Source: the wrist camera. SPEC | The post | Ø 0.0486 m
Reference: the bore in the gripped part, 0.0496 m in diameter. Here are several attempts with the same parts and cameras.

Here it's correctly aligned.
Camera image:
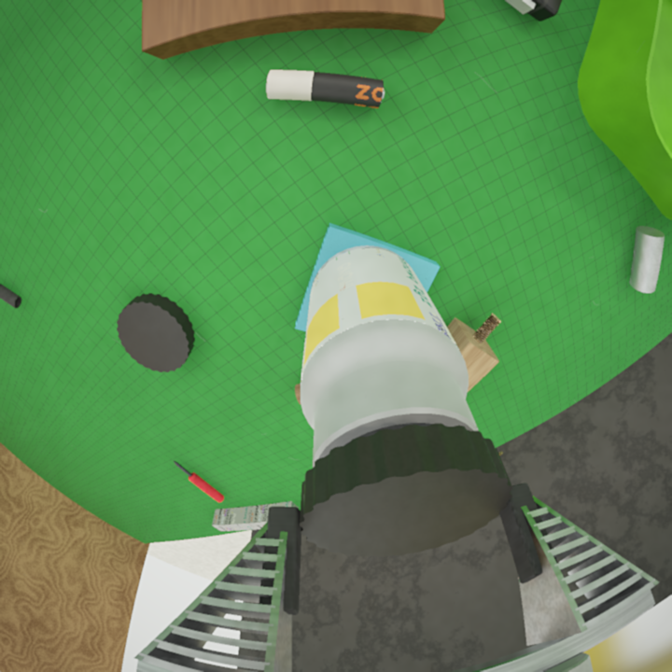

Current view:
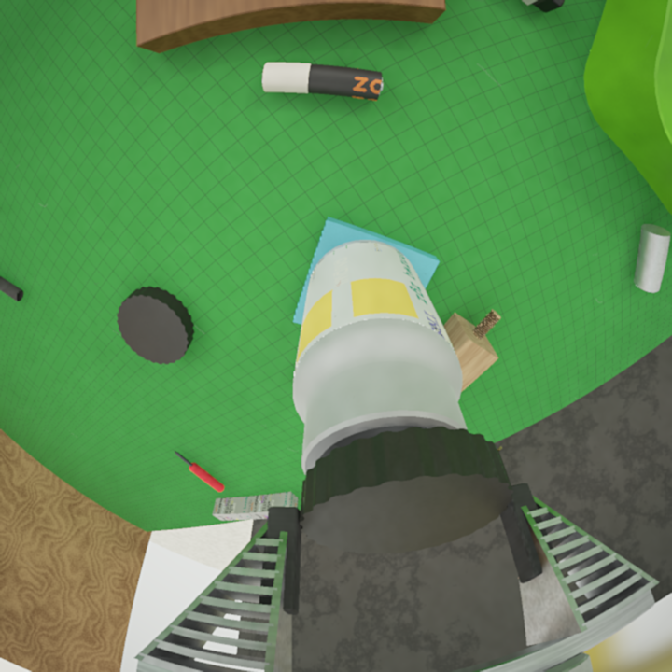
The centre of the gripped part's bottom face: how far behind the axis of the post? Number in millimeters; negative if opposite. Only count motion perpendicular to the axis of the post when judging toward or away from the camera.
-0.2
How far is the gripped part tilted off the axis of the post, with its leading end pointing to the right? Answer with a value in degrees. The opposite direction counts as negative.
0
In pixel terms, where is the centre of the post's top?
(388, 468)
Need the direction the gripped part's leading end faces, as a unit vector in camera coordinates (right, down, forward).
[0.00, -0.58, 0.81]

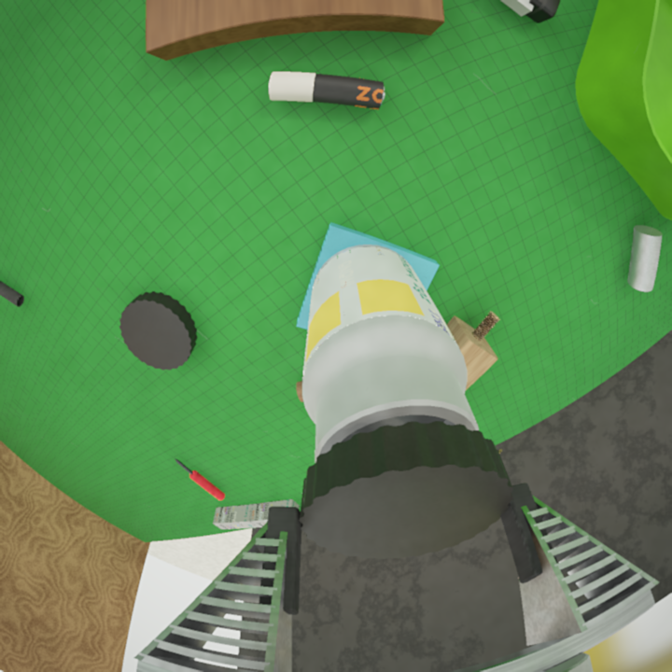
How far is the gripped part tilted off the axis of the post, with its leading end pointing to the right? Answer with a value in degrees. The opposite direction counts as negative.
2
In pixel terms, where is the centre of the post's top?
(399, 460)
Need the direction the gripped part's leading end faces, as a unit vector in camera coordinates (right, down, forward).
[0.02, -0.52, 0.85]

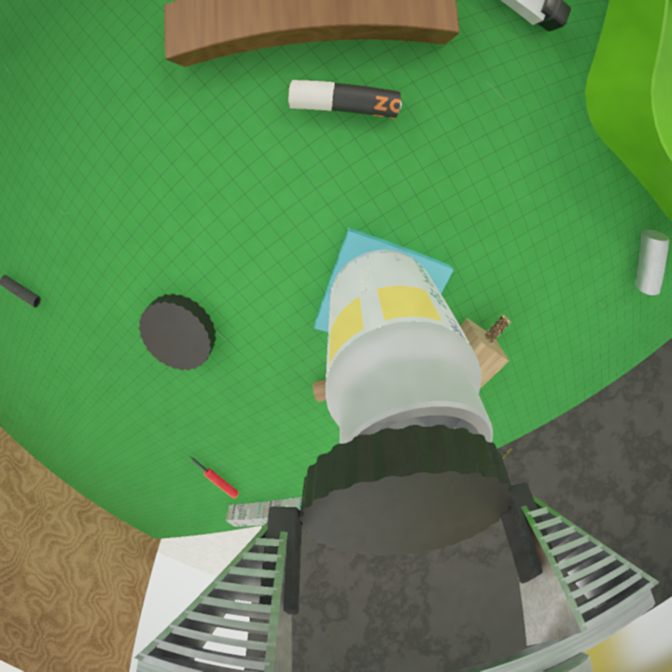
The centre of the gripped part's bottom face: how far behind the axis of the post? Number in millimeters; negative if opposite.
-6.2
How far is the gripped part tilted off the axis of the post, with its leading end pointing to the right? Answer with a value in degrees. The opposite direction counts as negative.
2
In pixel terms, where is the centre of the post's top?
(418, 457)
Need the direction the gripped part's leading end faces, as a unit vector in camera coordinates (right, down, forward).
[0.04, -0.56, 0.83]

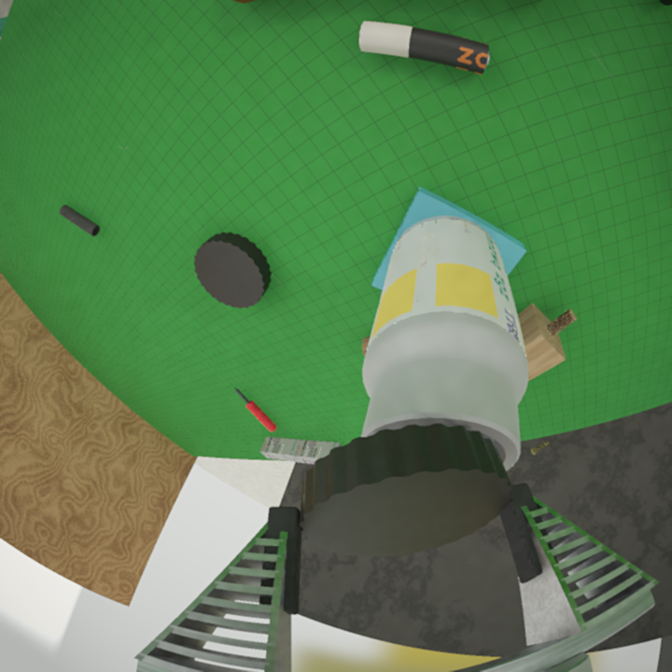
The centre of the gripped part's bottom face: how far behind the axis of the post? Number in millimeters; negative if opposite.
-4.1
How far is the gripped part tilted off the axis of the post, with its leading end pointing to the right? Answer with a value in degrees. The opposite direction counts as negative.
-18
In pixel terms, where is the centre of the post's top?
(438, 459)
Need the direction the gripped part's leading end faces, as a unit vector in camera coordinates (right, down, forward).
[-0.02, -0.55, 0.83]

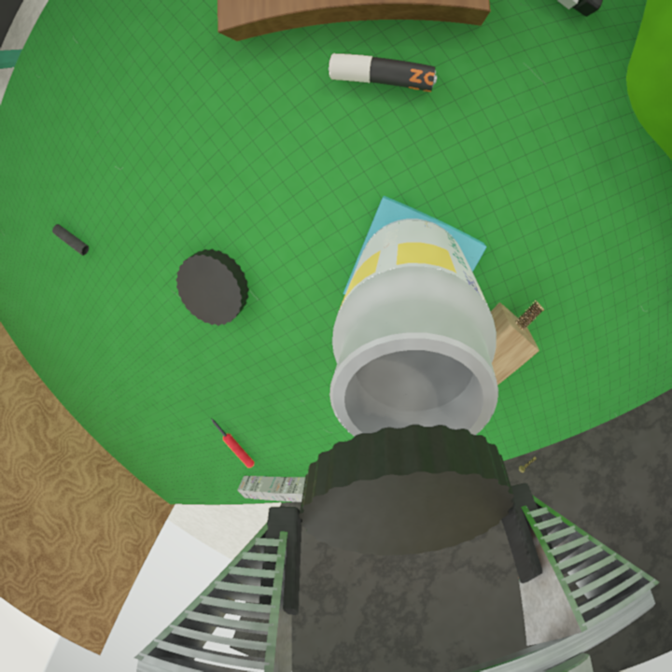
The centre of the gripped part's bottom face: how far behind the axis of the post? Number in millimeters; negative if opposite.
12.2
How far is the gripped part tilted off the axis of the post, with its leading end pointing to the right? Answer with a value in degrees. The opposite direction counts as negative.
-7
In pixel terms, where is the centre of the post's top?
(413, 407)
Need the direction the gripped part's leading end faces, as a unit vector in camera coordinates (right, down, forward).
[0.07, -0.56, 0.83]

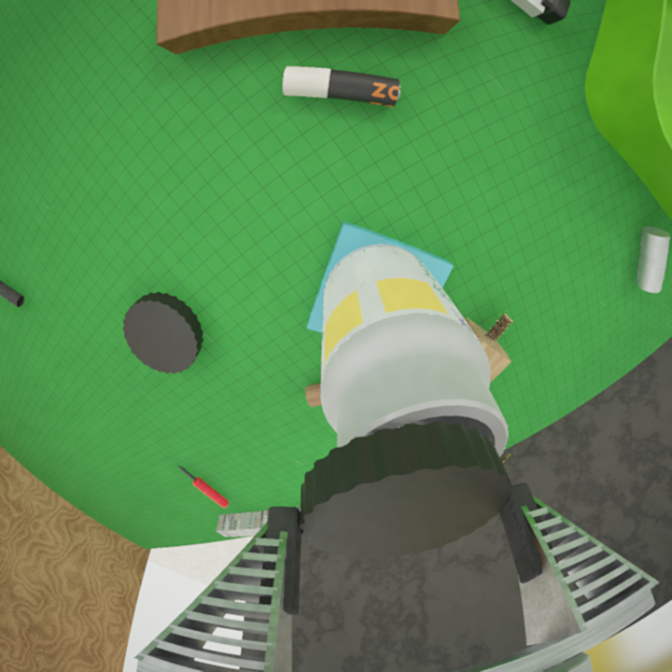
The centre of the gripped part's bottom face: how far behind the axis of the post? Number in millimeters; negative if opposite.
1.4
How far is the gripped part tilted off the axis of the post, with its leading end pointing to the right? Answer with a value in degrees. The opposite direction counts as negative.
-1
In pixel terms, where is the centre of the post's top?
(427, 464)
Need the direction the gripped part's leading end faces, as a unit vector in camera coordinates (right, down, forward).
[-0.04, -0.53, 0.84]

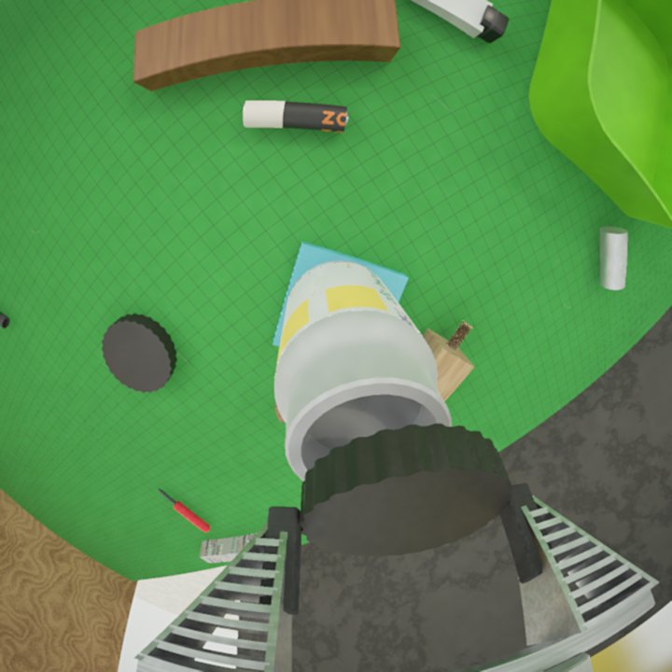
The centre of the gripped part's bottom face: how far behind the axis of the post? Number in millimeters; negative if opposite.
5.7
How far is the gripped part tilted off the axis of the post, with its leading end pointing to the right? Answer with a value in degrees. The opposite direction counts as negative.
5
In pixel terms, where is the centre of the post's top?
(371, 450)
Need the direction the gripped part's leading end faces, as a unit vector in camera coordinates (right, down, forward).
[-0.02, -0.55, 0.83]
